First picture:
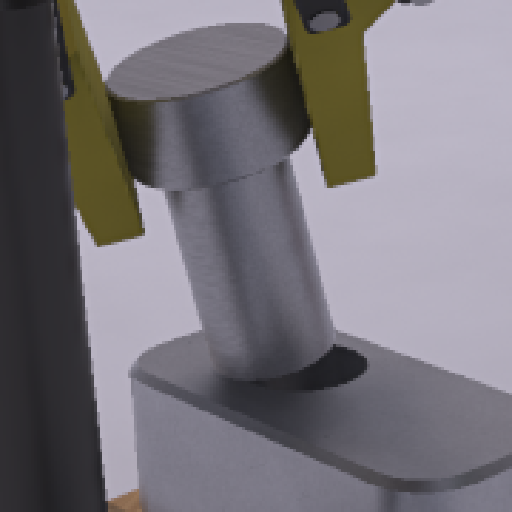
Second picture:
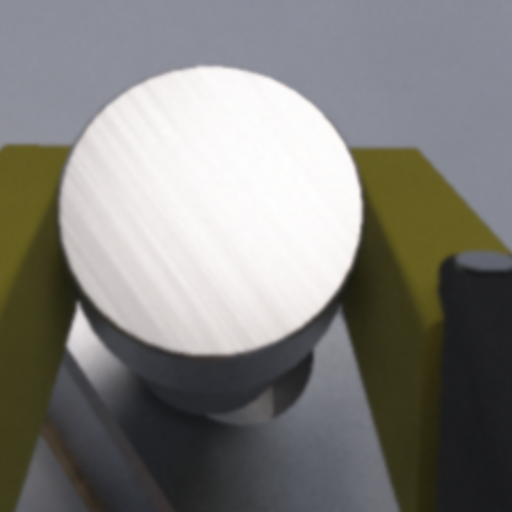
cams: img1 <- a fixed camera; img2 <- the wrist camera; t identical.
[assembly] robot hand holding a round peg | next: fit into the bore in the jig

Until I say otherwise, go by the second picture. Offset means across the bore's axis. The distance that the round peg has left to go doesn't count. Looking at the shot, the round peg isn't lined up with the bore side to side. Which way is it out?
Left
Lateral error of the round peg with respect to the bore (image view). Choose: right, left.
Left
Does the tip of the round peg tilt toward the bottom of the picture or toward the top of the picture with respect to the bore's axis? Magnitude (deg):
Up, 6°
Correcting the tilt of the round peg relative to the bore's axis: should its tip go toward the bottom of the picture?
Yes
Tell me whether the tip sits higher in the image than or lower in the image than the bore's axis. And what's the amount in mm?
Higher, 0.1 mm
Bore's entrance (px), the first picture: (303, 366)
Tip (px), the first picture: (273, 347)
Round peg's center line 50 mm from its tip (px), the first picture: (203, 86)
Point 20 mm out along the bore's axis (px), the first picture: (298, 257)
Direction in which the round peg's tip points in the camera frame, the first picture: [0.26, 0.89, 0.38]
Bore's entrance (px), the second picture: (239, 346)
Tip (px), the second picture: (209, 334)
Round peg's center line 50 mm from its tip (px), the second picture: (210, 219)
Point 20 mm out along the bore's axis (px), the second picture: (271, 297)
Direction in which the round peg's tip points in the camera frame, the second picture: [-0.01, 0.44, 0.90]
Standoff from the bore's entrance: 3.9 mm
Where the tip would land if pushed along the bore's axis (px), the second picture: (204, 343)
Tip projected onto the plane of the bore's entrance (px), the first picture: (274, 368)
